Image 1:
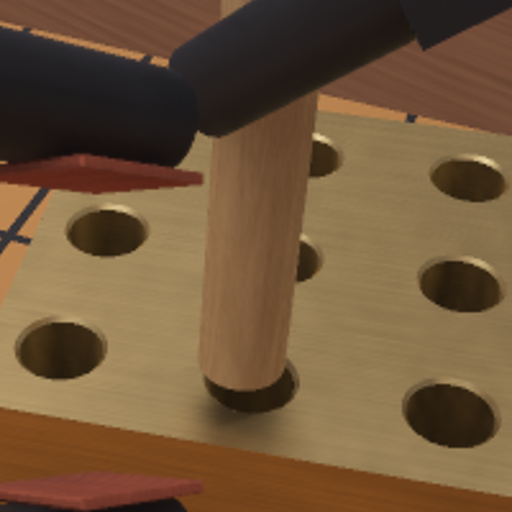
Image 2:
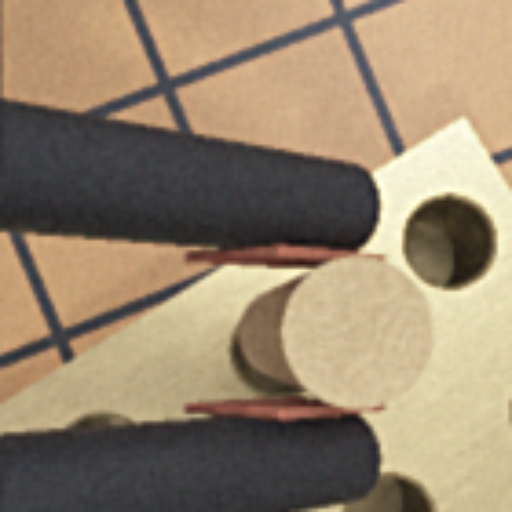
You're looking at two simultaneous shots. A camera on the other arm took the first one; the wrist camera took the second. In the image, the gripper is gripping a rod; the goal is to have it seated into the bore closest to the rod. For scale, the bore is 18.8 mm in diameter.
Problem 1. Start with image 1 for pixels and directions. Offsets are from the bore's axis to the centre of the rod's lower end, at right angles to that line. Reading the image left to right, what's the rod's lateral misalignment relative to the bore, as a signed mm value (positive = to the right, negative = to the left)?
-2 mm
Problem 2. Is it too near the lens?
Yes
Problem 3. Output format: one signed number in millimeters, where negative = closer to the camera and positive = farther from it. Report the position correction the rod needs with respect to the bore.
2
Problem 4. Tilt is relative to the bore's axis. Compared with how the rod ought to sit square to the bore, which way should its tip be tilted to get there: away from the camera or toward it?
Away from the camera
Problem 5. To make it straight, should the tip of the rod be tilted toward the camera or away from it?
The tip should be tilted 2° away from the camera.
